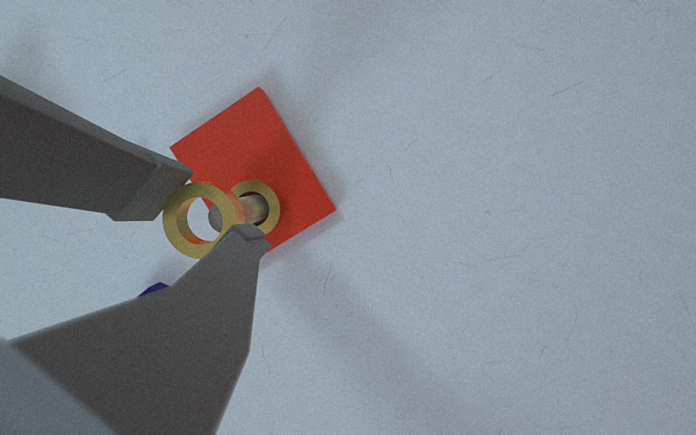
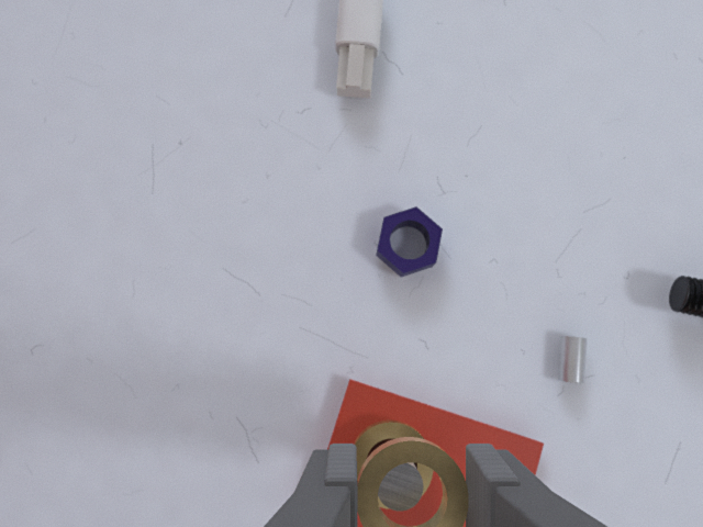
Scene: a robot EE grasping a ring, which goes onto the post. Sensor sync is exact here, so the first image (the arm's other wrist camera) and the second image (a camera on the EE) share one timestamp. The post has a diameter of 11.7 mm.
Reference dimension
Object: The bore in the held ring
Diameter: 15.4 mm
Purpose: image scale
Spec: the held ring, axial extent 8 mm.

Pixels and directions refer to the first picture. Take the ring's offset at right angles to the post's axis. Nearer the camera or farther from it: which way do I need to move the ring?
Nearer the camera.
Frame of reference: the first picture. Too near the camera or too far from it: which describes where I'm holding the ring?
Too far from it.
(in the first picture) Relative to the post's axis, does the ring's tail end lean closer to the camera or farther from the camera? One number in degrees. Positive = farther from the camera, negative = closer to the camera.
0
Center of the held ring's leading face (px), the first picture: (209, 218)
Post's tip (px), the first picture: (223, 217)
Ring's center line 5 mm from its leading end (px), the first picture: (202, 220)
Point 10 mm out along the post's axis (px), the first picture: (212, 220)
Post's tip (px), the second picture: (399, 486)
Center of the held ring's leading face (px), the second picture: (409, 491)
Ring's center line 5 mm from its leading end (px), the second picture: (411, 496)
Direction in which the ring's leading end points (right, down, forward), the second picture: [0.00, 0.15, 0.99]
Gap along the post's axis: 9 mm
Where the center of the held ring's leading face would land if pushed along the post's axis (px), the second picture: (406, 484)
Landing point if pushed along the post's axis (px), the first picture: (219, 215)
